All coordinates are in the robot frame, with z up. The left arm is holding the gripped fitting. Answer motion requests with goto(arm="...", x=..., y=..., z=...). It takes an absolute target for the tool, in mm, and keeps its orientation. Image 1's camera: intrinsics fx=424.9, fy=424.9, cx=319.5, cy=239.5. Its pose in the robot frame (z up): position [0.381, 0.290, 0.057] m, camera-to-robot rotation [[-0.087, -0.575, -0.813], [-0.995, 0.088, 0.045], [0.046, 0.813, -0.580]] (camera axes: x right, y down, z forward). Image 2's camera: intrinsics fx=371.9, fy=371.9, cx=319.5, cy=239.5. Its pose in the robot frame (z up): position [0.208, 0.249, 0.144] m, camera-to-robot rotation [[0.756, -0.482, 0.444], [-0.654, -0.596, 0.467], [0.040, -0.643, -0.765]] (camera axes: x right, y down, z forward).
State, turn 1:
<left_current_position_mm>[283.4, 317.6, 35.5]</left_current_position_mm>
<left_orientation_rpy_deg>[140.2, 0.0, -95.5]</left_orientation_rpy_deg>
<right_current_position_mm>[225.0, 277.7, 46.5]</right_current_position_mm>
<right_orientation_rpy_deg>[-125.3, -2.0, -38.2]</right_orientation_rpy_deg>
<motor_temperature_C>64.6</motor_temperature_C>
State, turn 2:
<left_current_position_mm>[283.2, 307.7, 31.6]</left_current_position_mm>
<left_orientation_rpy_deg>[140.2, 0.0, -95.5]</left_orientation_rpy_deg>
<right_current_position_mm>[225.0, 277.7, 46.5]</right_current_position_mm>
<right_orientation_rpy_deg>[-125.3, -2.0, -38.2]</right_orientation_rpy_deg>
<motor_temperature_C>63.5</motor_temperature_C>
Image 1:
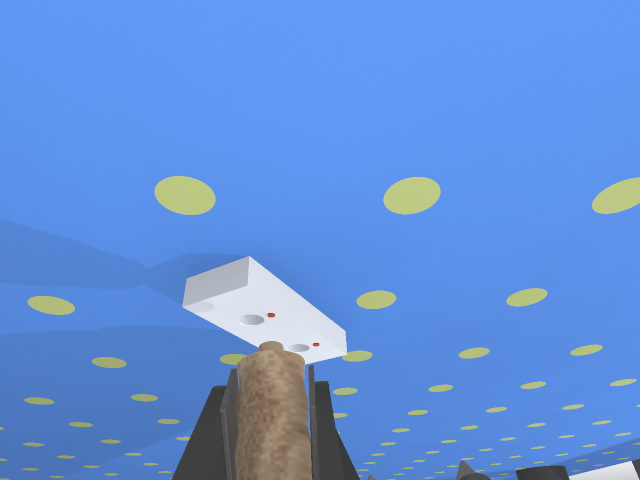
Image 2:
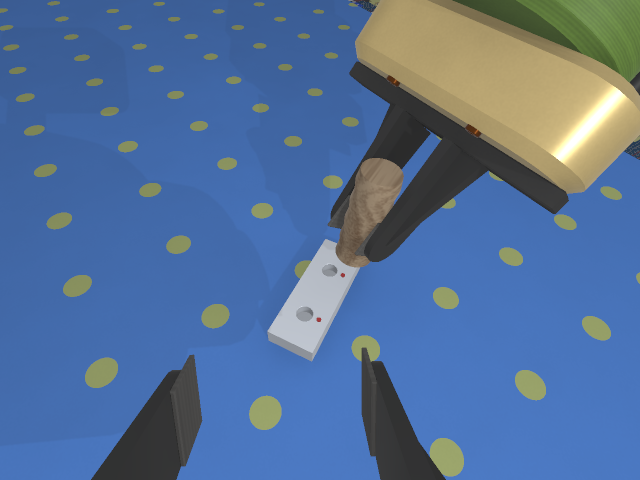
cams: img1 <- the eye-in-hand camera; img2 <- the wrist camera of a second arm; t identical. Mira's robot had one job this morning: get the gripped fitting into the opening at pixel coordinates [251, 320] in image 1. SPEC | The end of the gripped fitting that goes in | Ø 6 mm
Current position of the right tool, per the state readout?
[225.0, 277.7, 46.5]
